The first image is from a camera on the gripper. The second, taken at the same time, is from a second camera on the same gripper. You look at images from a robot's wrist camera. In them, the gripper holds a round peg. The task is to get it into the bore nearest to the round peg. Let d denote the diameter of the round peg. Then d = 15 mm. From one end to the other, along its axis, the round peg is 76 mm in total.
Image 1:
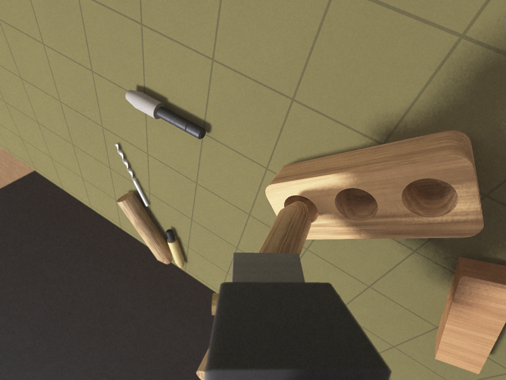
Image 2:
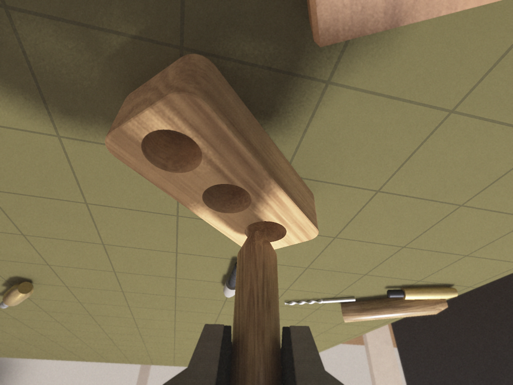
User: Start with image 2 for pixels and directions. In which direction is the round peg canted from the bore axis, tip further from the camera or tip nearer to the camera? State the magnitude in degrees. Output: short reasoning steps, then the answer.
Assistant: If it were straight, the round peg would be seen about 61° from end-on
It's seen about 56° from end-on
Its rear end leans 61 - 56 = 5° nearer to the camera, so its tip points further from the camera
Final answer: 5° further
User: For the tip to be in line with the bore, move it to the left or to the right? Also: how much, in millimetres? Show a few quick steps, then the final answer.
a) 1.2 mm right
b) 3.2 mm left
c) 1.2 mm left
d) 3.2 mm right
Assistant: Tip at (257, 236), bore at (265, 232)
Gap along the axis ≈ 1.7 mm
Pushed straight in, it lands at (257, 232)
Its miss has a component of 8.0 px to the left
Scale that way ≈ 2.48 px/mm
Offset = 8.0 / 2.48 = 3.2 mm
Final answer: d
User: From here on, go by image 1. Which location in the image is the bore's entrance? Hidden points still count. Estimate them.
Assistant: (300, 210)
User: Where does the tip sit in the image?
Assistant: (300, 207)
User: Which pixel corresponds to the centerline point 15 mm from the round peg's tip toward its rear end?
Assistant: (289, 230)
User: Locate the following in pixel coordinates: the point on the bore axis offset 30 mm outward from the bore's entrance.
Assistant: (273, 256)
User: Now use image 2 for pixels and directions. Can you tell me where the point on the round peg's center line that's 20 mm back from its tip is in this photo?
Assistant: (256, 283)
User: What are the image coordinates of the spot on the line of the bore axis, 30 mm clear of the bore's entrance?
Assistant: (265, 310)
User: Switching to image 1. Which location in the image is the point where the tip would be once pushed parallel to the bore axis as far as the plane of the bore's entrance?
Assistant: (301, 204)
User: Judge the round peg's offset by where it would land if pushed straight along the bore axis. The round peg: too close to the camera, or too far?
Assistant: Too close
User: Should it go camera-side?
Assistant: No.
